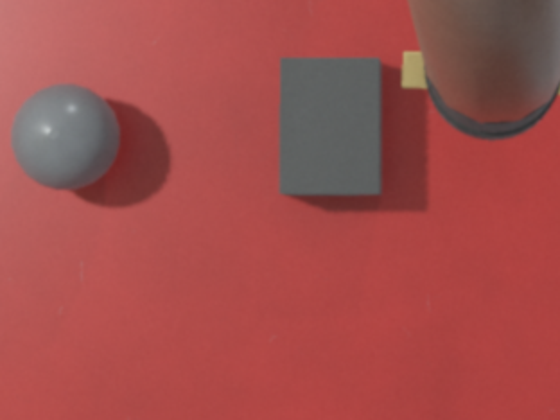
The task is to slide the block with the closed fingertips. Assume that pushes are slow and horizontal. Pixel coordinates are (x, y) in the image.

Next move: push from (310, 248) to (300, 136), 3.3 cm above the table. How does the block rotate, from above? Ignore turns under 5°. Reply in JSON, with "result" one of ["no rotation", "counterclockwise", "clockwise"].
{"result": "clockwise"}
